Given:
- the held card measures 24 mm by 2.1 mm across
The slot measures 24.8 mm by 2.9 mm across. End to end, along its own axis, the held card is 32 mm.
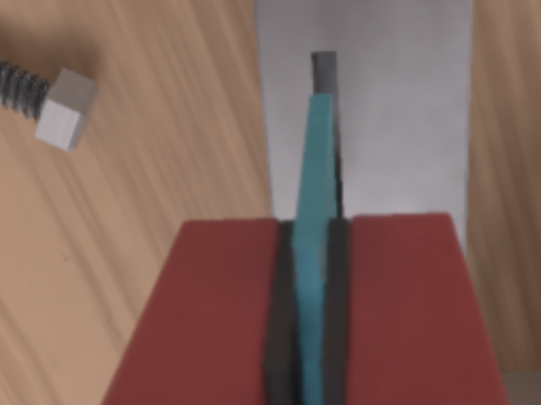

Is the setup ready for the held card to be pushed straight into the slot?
Yes. It's lined up and straight, so push it straight in.
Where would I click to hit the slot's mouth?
[329, 154]
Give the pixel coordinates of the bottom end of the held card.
[326, 201]
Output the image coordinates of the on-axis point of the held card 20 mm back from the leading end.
[320, 299]
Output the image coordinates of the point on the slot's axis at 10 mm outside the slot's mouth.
[326, 191]
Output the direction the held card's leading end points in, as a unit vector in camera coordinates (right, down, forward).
[0.02, -0.52, 0.86]
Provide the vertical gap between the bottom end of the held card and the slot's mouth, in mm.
12.8
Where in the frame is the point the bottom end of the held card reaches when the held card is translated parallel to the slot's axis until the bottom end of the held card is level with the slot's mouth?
[329, 153]
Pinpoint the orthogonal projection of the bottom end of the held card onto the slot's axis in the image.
[326, 202]
